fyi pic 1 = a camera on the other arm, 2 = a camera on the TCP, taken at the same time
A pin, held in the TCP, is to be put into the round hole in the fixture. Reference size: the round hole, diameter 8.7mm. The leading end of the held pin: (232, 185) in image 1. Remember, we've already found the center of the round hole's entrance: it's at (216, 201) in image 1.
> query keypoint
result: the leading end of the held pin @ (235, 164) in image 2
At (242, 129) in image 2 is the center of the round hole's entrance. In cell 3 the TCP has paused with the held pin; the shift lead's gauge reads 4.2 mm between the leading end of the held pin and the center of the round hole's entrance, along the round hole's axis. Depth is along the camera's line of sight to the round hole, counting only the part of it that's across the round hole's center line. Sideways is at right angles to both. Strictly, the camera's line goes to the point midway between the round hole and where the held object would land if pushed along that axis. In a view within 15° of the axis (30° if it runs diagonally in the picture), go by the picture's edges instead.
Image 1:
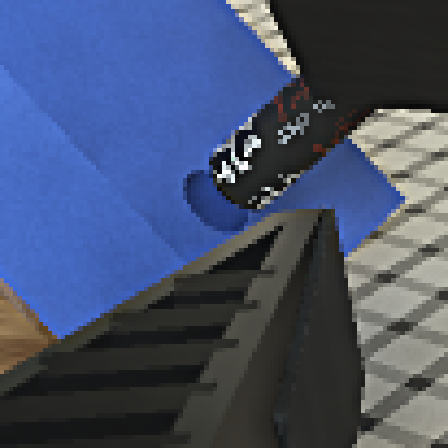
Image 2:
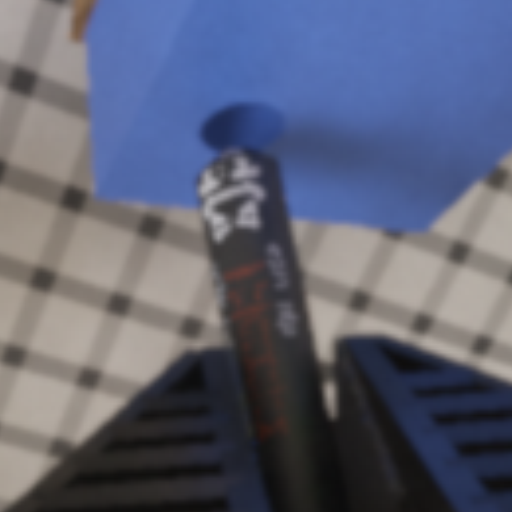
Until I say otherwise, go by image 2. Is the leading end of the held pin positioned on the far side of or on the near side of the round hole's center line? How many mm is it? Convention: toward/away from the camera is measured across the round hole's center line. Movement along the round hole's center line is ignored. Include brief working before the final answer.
Image 2: tip at (235, 164), round hole at (242, 129)
Image 1: tip at (232, 185), round hole at (216, 201)
Let g be the gap along the axis, d the offset away from image 2's camera, and s the offset to the right in image 2
s ≈ -1.1 mm
In image 2 it looks 3.2 mm out along the axis: 0.82 g + 0.58 d = 3.2
In image 1 it looks 0.1 mm across the axis (right is positive): 0.93 d - 0.36 s = 0.1
Solving: g = 4.1 mm, d = -0.3 mm
Answer: near side, 0.3 mm

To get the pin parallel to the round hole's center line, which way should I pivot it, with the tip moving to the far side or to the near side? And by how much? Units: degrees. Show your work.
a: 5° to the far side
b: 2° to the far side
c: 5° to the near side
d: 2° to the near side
If it were straight, the pin would be seen about 57° from end-on
It's seen about 62° from end-on
Its tail end leans 62 - 57 = 5° to the far side, so its tip points to the near side
Answer: a

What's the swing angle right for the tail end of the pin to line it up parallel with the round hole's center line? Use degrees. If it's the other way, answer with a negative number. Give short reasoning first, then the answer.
Tip at (235, 164)
30 mm back along its center line: (291, 455)
If it were straight, that would be at (268, 450)
The difference has a component of 22.4 px right
At about 11.26 px/mm, that's 22.4 / 11.26 = 2.0 mm
Its tail end leans asin(2.0 / 30) = 4° that way, so its tip points left
Answer: -4

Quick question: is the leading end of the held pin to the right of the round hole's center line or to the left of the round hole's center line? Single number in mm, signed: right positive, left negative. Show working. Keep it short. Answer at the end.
Tip at (235, 164), round hole at (242, 129)
Gap along the axis ≈ 4.2 mm
Pushed straight in, it lands at (231, 129)
Its miss has a component of 10.9 px left
Scale that way ≈ 10.13 px/mm
Offset = 10.9 / 10.13 = 1.1 mm
Answer: -1.1
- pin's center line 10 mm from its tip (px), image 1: (290, 134)
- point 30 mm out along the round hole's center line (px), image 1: (374, 39)
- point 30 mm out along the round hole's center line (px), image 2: (275, 406)
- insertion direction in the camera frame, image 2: [-0.05, -0.94, 0.34]
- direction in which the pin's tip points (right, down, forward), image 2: [-0.13, -0.95, 0.27]
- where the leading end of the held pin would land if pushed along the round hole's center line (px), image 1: (212, 206)
